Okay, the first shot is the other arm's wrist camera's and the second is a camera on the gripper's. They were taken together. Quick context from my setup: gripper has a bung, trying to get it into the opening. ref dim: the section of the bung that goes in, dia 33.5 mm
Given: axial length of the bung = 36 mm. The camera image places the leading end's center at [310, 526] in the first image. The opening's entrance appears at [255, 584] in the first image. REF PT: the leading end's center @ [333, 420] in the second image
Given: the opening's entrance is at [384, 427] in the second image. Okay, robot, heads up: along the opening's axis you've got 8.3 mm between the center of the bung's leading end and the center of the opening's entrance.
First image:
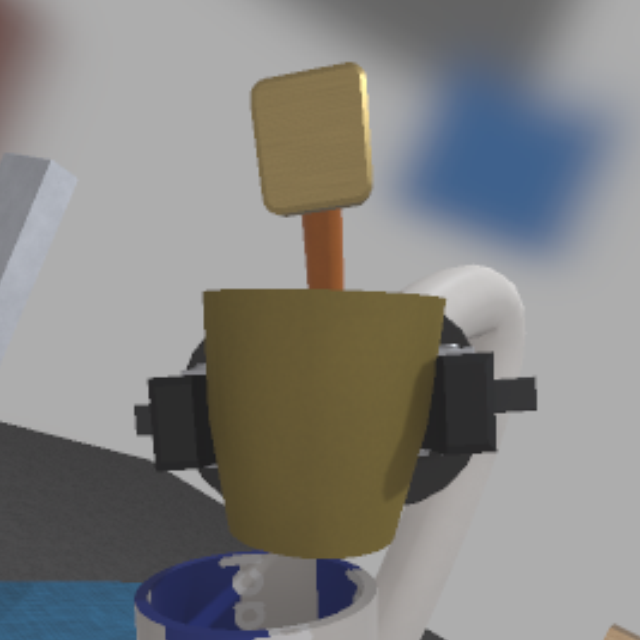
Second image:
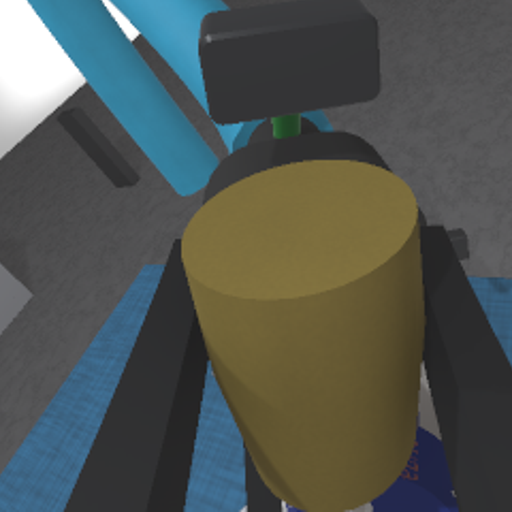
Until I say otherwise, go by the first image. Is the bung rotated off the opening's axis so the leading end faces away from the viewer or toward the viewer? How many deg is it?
5° away
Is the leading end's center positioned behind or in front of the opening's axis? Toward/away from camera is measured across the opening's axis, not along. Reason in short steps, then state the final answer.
The first image: leading end at [310, 526], opening at [255, 584]
The second image: leading end at [333, 420], opening at [384, 427]
Let g be the gap along the axis, d the offset away from the first image's camera, and s the offset to the right in the first image
s ≈ 9.1 mm
In the first image it looks 8.8 mm out along the axis: 0.94 g + 0.34 d - 0.02 s = 8.8
In the second image it looks 0.7 mm out along the axis: 0.6 g - 0.78 d - 0.18 s = 0.7
Solving: g = 8.3 mm, d = 3.4 mm
=> Behind
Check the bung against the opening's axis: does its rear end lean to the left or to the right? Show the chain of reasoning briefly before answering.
Leading end at [310, 526]
30 mm back along its center line: [320, 339]
If it were straight, that would be at [304, 340]
The difference has a component of 14.1 px to the right
At about 6.52 px/mm, that's 14.1 / 6.52 = 2.2 mm
Its rear end leans asin(2.2 / 30) = 4° that way, so its leading end points to the left
=> Right
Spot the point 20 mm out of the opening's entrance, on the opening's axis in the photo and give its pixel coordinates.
[250, 460]
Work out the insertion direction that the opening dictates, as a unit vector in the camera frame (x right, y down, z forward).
[0.04, 0.99, 0.13]
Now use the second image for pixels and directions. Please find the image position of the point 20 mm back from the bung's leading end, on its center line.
[315, 310]
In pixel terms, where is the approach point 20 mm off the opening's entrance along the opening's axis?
[380, 332]
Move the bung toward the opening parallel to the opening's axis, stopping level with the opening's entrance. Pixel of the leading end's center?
[336, 459]
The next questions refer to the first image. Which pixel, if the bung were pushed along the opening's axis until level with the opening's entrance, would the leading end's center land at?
[312, 575]
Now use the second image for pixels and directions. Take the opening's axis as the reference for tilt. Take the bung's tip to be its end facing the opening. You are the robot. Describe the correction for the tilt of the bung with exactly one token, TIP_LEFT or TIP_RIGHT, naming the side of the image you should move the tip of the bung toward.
TIP_LEFT
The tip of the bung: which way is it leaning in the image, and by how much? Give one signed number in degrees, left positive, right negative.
-5°
